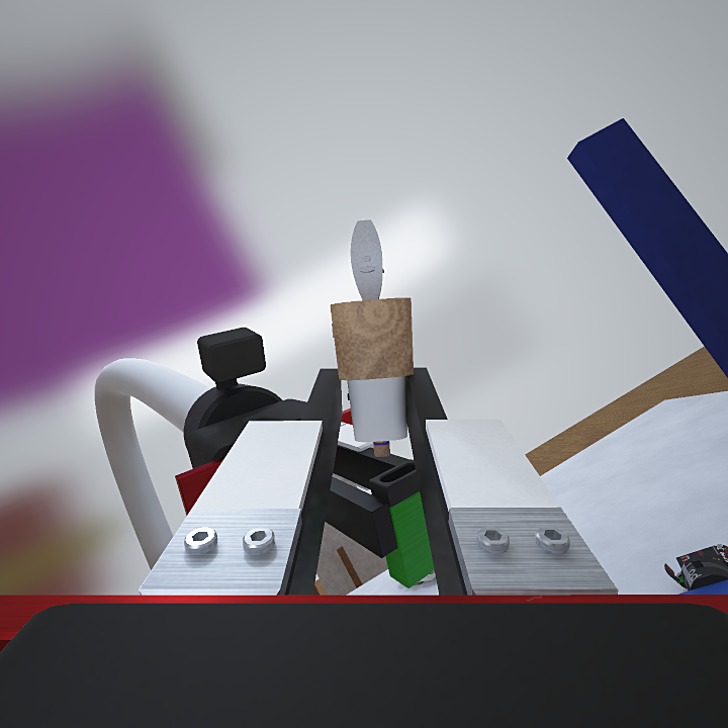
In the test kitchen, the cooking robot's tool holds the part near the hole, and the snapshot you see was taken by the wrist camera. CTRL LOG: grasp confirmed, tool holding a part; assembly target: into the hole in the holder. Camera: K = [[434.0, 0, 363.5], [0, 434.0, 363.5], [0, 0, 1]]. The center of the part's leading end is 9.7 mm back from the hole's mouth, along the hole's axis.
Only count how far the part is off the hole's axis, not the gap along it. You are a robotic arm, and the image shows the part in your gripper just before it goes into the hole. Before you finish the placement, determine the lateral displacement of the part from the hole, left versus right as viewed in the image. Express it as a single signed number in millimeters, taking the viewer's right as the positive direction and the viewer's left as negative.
-4.2 mm

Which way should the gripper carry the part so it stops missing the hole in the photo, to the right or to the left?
It should carry it to the right.
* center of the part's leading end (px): (382, 451)

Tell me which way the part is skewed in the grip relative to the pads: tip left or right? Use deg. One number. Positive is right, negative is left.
4

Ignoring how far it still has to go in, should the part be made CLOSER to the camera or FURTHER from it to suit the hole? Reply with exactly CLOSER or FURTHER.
FURTHER

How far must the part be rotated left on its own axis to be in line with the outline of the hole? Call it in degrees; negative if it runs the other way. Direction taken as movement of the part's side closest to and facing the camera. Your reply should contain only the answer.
53

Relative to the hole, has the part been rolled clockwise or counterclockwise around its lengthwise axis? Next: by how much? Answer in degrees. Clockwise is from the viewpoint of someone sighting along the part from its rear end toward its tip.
counterclockwise, 53°

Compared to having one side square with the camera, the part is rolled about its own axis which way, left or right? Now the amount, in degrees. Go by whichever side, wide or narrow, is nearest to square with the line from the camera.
left, 1°
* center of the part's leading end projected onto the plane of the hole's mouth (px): (388, 477)

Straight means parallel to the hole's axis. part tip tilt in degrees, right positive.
-7

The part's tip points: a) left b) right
a
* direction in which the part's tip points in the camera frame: [0.08, 0.99, 0.07]
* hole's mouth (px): (399, 472)
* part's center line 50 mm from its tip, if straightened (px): (351, 305)

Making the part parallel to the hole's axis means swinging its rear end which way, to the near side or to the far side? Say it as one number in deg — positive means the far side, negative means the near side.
-5

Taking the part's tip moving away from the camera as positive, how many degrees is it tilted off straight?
-5°

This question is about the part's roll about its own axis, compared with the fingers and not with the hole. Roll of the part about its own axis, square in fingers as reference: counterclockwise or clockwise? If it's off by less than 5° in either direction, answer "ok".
ok
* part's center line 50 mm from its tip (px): (370, 303)
